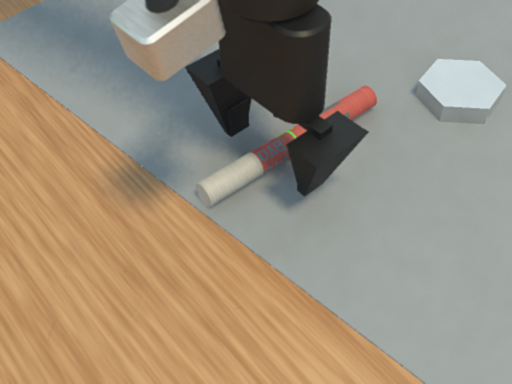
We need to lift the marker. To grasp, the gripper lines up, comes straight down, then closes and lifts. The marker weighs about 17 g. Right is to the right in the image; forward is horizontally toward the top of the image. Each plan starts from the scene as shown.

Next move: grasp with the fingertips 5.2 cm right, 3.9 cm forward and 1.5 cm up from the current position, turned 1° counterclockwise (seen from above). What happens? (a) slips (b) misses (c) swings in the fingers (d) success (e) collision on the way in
b

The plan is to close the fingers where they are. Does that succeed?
Yes

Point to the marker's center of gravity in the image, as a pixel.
[291, 142]
